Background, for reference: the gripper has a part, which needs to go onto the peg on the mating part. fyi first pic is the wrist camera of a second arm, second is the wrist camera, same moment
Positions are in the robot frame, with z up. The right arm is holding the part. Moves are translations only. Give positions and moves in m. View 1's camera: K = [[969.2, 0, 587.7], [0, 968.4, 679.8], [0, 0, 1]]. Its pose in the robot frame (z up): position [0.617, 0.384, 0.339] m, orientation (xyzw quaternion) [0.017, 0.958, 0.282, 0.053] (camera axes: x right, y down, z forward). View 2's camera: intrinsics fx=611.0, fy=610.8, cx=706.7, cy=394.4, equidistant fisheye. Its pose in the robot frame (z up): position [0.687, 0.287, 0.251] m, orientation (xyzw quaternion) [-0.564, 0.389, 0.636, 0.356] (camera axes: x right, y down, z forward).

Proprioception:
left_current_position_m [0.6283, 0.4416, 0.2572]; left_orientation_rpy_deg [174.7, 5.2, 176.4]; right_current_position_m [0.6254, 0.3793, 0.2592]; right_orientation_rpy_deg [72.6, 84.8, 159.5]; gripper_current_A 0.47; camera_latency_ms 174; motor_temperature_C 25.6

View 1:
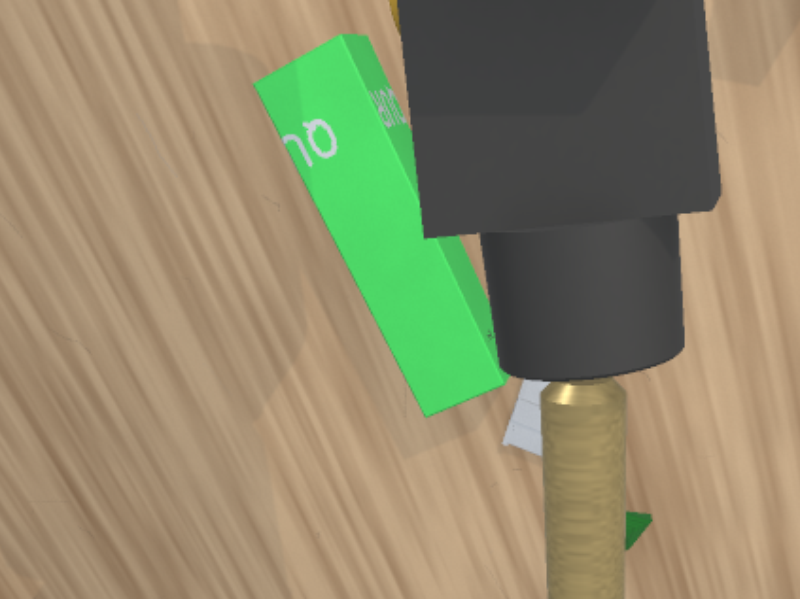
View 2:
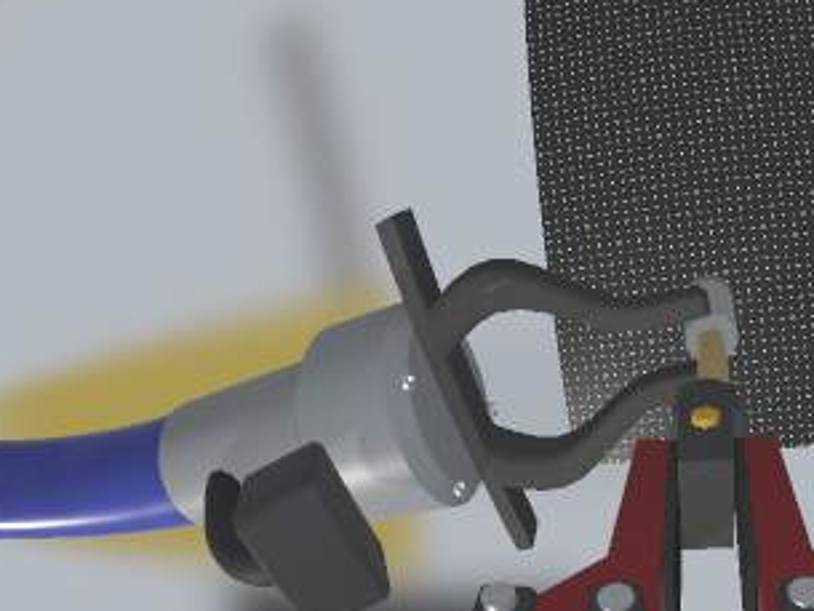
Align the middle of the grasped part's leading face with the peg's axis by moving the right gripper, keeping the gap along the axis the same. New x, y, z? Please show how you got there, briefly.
Now at [0.6254, 0.3793, 0.2592]
Move by [0.0009, 0.0000, -0.0017]
x: 0.6254 + 0.0009 = 0.6263
y: 0.3793 + 0.0000 = 0.3793
z: 0.2592 - 0.0017 = 0.2575
Answer: [0.6263, 0.3793, 0.2575]
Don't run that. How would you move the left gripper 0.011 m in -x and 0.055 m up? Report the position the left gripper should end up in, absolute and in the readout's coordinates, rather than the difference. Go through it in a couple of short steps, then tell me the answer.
Now at [0.6283, 0.4416, 0.2572]
Move by [-0.0110, 0.0000, 0.0550]
x: 0.6283 - 0.0110 = 0.6173
y: 0.4416 + 0.0000 = 0.4416
z: 0.2572 + 0.0550 = 0.3122
Answer: [0.6173, 0.4416, 0.3122]
